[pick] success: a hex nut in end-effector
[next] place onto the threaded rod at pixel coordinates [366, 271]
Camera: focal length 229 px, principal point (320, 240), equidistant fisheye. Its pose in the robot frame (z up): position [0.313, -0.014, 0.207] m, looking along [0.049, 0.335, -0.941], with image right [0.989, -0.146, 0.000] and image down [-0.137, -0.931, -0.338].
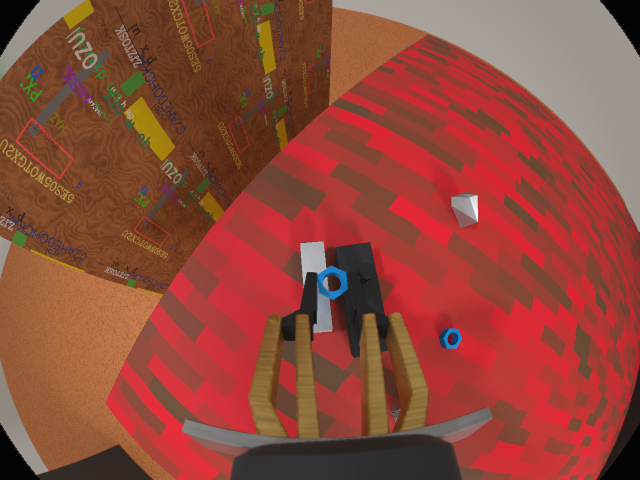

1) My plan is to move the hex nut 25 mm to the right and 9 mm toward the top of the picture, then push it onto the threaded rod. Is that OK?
Yes. It's already straight, so go ahead.
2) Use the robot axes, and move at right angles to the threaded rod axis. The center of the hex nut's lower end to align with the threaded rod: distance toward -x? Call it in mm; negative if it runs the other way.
-26
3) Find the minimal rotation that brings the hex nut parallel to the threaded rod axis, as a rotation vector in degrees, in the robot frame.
[0, 0, 0]
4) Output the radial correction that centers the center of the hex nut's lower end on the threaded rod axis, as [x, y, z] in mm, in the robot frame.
[26.4, 5.3, 0.0]
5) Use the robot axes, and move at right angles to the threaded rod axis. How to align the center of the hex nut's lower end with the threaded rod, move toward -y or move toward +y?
+y
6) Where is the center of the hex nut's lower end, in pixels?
(331, 284)
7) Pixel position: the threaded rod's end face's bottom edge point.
(367, 279)
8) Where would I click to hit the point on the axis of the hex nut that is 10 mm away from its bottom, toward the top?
(332, 281)
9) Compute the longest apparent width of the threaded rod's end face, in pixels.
16
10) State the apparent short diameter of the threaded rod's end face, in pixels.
15
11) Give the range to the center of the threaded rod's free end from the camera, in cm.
16.6 cm
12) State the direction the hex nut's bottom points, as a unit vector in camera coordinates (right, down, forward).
[0.00, 0.34, 0.94]
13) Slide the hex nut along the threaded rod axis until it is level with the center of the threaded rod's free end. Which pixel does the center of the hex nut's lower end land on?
(331, 284)
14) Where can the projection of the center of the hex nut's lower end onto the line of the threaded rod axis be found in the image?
(366, 271)
